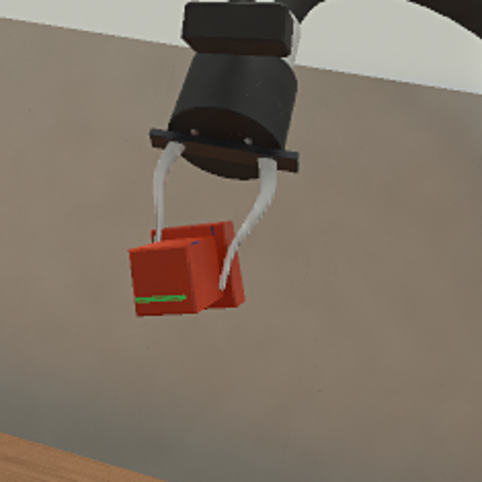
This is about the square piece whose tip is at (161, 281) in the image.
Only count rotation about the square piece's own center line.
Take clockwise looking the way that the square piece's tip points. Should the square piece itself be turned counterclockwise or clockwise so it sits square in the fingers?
counterclockwise
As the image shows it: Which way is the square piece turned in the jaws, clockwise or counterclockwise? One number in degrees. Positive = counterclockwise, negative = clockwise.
18
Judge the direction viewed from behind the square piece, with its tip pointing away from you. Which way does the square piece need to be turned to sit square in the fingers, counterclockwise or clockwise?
counterclockwise
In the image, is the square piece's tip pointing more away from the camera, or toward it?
toward
